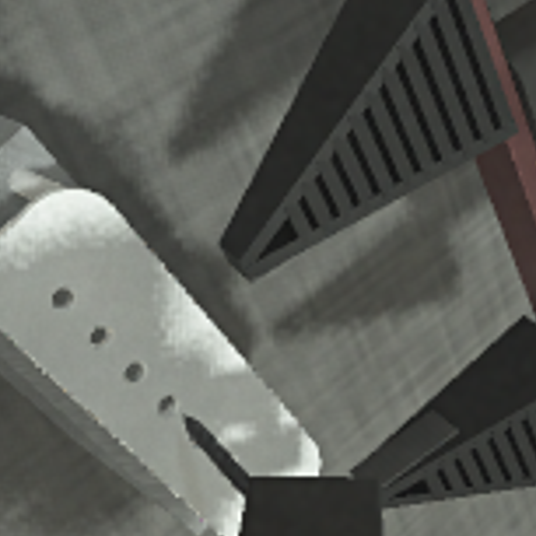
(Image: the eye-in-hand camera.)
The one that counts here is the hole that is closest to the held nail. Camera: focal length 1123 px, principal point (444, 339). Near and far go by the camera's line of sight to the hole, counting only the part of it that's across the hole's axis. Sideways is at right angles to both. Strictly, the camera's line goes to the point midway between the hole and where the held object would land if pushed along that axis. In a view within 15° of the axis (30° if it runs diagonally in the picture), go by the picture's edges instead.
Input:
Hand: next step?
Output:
Swing the held nail's tail end 9 degrees toward the top of the picture, pivoting on its tip. Then slide it straight in.
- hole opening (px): (168, 406)
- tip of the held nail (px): (183, 415)
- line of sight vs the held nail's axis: 39 degrees
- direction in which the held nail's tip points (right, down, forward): [-0.58, -0.43, 0.69]
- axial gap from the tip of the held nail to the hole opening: 5.8 mm
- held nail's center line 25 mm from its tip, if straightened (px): (254, 461)
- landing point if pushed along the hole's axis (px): (169, 405)
